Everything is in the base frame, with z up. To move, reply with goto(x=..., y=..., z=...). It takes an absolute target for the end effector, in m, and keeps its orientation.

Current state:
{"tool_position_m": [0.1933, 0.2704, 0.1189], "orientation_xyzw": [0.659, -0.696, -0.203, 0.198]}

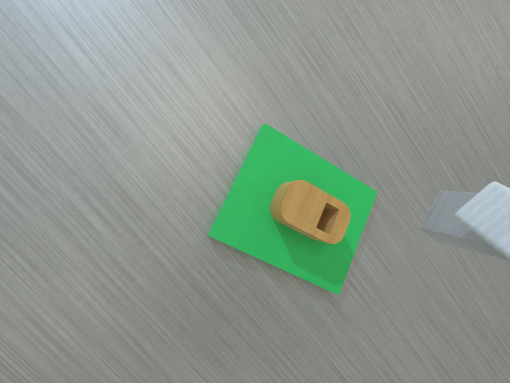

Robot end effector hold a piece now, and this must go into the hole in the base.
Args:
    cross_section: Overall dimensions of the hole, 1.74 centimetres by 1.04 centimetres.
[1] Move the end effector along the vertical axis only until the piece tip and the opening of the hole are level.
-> goto(x=0.1933, y=0.2704, z=0.0488)
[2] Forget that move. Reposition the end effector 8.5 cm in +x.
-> goto(x=0.2783, y=0.2704, z=0.1189)
